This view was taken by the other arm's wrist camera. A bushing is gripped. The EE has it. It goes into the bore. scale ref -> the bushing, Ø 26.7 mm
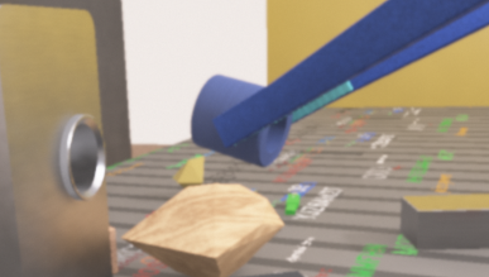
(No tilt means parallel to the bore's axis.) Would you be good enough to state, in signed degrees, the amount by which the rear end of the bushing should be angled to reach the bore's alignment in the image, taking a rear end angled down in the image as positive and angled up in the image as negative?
-16°

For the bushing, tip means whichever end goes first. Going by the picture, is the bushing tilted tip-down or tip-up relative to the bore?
tip-up

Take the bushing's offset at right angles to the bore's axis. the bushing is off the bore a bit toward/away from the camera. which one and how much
toward, 3.9 mm

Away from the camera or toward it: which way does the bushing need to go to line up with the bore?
away

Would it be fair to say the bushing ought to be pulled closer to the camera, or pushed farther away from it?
pushed

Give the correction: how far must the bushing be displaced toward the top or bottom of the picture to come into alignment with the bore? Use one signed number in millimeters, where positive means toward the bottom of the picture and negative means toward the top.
+17.2 mm

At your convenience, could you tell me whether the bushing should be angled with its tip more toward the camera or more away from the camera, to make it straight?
Toward
